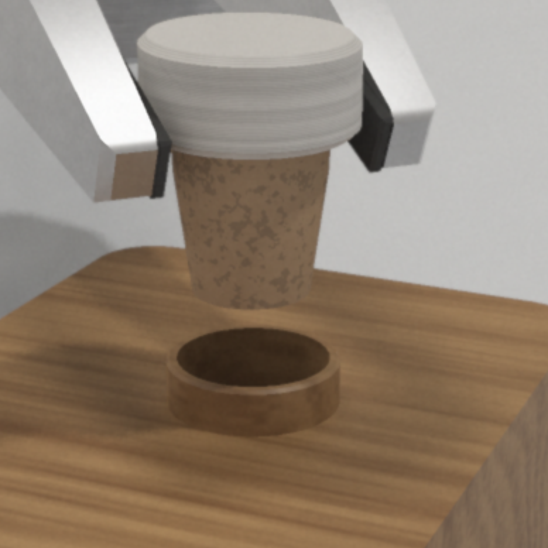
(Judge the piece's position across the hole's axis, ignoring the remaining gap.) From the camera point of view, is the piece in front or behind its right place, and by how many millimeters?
In front, 5 mm
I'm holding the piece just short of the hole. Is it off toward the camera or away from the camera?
It's off toward the camera.
